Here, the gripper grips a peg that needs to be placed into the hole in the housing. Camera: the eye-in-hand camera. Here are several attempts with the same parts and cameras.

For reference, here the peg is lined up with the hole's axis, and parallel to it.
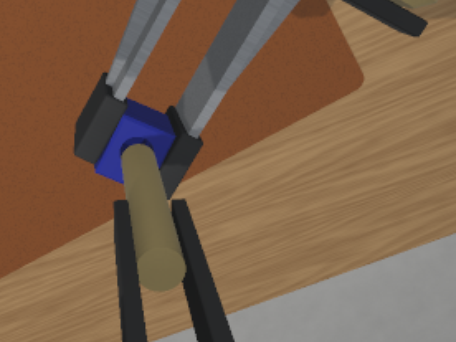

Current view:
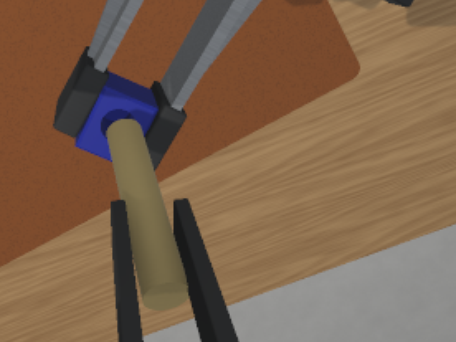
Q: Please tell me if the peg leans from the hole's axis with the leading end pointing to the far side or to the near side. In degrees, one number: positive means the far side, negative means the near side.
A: -21
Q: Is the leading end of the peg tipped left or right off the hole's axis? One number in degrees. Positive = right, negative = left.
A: -4
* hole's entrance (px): [118, 125]
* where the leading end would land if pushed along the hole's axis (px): [123, 126]

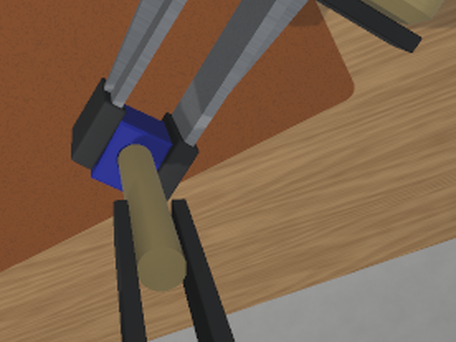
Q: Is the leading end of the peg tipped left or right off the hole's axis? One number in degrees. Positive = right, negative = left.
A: -1
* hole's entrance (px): [133, 159]
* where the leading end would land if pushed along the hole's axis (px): [133, 151]

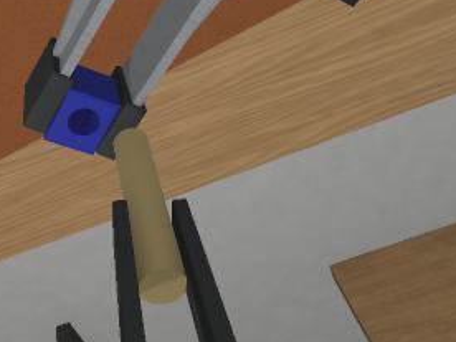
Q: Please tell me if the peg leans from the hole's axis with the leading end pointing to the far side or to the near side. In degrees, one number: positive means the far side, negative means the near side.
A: 2
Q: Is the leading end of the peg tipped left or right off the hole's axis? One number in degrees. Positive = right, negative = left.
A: 1
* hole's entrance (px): [83, 122]
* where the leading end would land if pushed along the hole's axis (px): [123, 112]

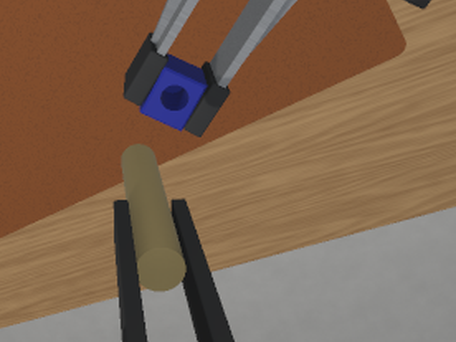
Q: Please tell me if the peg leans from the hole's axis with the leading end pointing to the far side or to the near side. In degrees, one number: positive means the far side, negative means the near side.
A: 4
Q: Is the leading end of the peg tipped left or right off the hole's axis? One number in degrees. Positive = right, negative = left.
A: -6
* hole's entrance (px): [174, 98]
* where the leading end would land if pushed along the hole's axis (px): [139, 99]

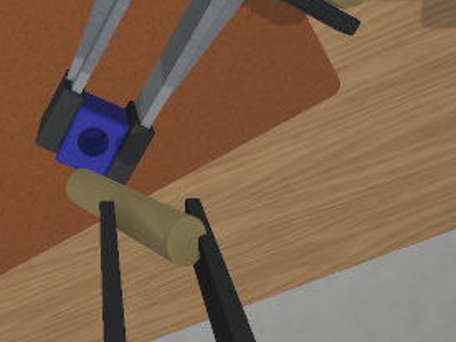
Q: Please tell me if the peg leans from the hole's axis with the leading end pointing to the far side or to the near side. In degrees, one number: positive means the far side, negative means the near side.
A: 13
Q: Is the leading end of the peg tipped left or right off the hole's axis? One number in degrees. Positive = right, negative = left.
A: -27
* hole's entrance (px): [93, 142]
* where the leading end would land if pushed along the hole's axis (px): [83, 155]

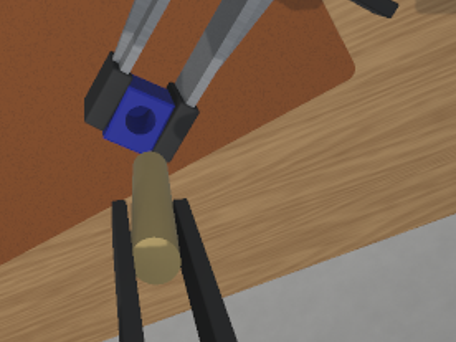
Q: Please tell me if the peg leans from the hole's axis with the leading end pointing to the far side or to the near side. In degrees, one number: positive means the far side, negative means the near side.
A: 6
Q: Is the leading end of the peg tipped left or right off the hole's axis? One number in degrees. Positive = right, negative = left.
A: 4
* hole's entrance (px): [140, 120]
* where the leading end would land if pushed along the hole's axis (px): [141, 133]

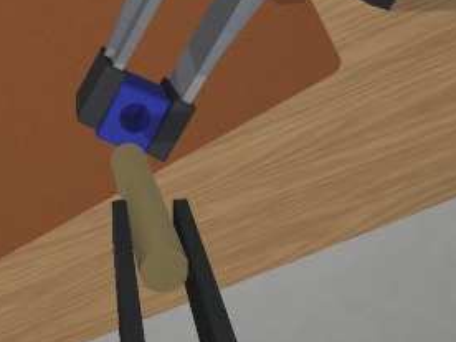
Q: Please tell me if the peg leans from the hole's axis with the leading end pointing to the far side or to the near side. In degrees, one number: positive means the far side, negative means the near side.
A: -1
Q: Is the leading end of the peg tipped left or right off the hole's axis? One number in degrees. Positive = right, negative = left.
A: -2
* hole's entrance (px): [135, 118]
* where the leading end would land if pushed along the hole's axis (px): [121, 132]
